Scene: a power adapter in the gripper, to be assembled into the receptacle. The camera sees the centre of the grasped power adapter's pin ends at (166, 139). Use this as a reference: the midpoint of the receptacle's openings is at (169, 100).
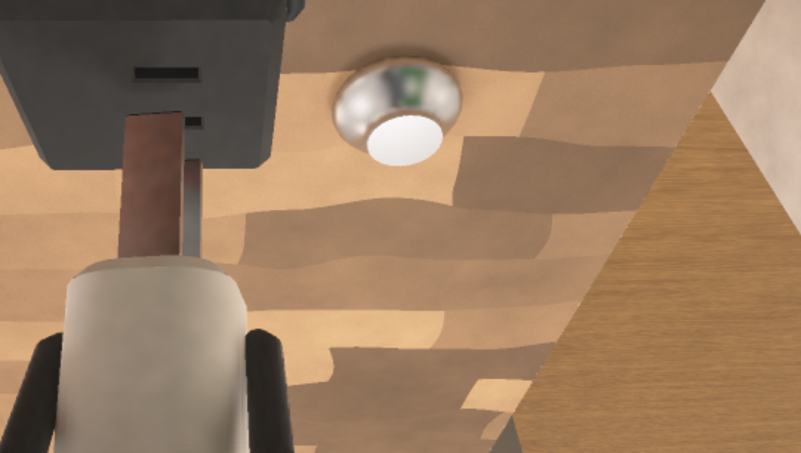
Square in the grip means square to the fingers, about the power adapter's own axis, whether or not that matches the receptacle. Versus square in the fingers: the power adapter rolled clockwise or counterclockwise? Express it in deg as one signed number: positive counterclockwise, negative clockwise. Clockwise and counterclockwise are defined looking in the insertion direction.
+7
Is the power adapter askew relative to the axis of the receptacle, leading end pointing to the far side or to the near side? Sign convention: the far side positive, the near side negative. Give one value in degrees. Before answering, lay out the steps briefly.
If it were straight, the power adapter would be seen about 64° from end-on
It's seen about 64° from end-on
Its rear end leans 64 - 64 = 0°
=> 0
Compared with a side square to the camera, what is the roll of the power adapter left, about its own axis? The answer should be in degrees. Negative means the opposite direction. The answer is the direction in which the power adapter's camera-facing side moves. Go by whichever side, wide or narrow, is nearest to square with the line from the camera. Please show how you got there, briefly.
Across its leading end, its midline runs from (140, 140) to (193, 137)
Square to the camera, that would run from (139, 138) to (193, 139)
So it's rolled about 12° left
=> +12
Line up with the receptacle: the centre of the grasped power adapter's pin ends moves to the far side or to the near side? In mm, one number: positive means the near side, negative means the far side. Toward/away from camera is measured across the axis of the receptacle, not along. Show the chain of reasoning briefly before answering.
Leading end at (166, 139), receptacle at (169, 100)
Gap along the axis ≈ 7.5 mm
Pushed straight in, it lands at (168, 83)
Its miss has a component of 17.6 px to the near side
Scale that way ≈ 3.94 px/mm
Offset = 17.6 / 3.94 = 4.5 mm
=> -4.5
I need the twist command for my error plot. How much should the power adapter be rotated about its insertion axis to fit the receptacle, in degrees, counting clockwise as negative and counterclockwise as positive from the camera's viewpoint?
-8°
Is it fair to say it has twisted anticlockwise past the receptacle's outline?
Yes
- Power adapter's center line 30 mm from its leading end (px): (158, 410)
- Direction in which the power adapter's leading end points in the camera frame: [-0.02, -0.88, 0.48]
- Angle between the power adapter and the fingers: 44 degrees
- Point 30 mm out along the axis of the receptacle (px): (162, 343)
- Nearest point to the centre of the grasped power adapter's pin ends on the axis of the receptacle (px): (167, 155)
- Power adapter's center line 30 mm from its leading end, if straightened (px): (158, 410)
